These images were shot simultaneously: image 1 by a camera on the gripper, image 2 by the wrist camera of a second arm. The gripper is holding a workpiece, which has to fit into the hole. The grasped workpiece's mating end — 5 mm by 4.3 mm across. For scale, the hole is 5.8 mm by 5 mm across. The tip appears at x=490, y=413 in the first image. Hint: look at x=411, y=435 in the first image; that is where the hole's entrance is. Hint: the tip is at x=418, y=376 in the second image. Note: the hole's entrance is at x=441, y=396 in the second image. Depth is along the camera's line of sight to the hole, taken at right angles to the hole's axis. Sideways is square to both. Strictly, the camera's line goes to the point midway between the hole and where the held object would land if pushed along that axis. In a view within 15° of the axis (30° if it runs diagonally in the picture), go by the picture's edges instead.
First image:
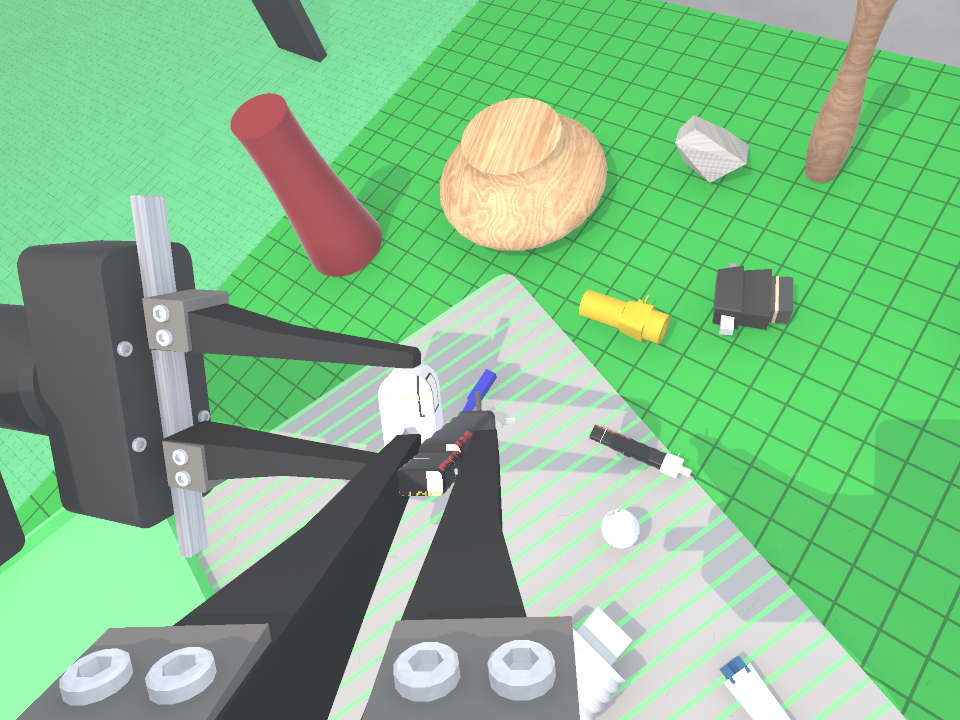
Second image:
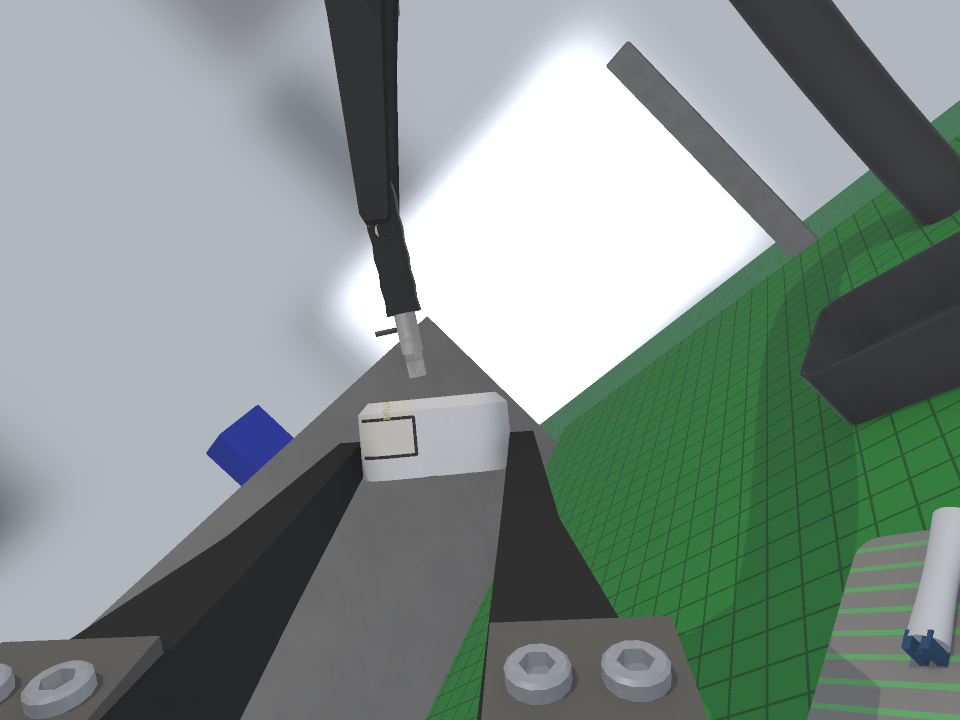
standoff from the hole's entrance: 5.8 mm
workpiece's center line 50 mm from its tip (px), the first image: x=438, y=464
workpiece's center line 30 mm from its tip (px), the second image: x=392, y=260
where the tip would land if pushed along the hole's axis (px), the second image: x=420, y=398

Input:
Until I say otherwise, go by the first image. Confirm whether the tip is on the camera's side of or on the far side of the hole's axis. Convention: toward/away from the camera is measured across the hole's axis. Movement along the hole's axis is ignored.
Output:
camera's side
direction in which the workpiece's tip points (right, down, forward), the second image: [0.21, 0.97, 0.08]

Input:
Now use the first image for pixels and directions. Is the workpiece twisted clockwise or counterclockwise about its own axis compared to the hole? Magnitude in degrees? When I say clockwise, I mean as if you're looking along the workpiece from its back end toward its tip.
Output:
0 deg
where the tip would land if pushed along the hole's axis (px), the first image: x=491, y=407
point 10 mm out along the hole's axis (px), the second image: x=437, y=351
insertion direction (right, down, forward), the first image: [0.09, -0.23, 0.97]
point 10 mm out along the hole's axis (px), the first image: x=404, y=447

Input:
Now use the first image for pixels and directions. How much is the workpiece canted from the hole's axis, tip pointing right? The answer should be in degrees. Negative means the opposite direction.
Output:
10

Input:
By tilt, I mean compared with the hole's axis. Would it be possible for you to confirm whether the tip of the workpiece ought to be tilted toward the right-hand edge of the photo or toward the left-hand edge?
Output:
It ought to be tilted toward the left-hand edge.

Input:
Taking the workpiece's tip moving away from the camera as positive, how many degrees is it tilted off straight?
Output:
3°

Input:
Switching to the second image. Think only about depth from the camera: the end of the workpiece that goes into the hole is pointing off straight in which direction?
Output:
Away from the camera

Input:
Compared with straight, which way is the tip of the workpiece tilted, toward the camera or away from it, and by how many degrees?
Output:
Away from the camera, 7°
